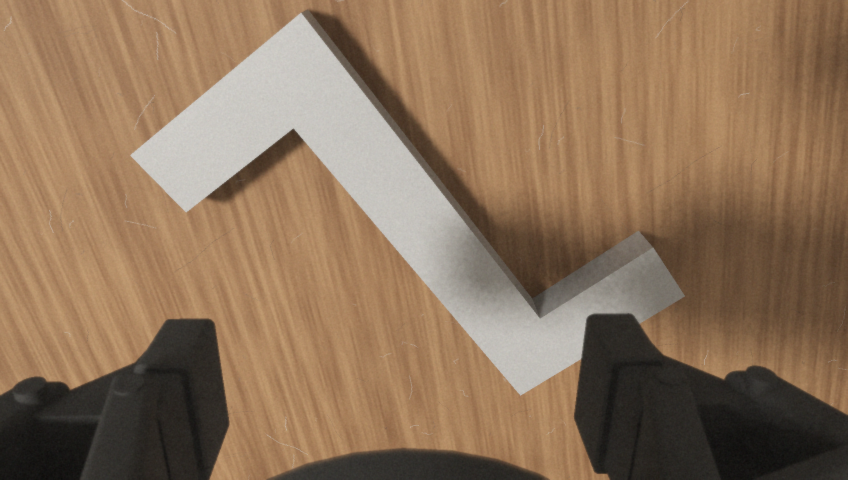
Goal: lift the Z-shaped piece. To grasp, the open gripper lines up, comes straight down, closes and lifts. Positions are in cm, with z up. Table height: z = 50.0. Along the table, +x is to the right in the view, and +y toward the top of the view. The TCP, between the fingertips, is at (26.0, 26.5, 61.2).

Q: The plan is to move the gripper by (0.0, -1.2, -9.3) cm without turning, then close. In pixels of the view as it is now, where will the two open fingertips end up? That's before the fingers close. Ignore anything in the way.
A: (297, 238) and (505, 237)

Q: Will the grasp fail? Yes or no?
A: Yes
